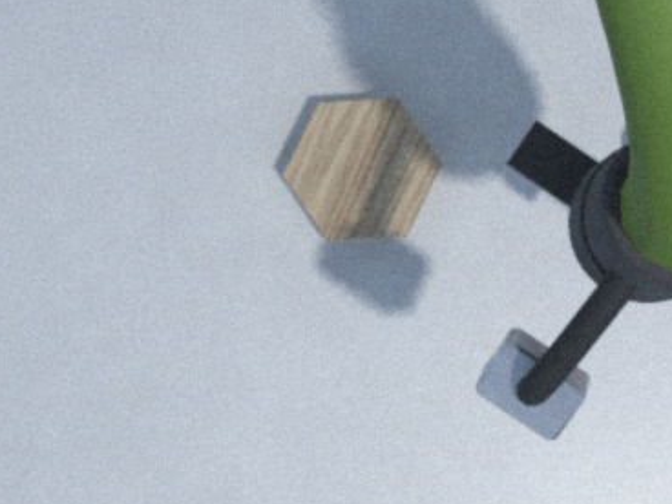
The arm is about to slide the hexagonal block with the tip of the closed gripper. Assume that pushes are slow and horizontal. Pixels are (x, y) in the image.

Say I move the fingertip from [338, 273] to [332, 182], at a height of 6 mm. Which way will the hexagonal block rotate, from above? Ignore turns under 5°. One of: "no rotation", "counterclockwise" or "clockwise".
clockwise
